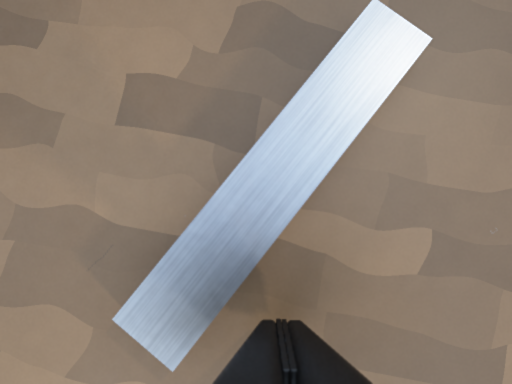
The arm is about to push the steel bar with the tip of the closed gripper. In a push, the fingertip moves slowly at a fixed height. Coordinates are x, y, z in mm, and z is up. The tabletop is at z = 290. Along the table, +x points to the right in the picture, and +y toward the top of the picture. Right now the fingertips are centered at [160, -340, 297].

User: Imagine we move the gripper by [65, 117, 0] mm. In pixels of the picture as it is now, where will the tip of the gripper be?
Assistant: [450, 13]

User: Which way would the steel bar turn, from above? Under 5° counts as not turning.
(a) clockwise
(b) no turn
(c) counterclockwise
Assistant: b
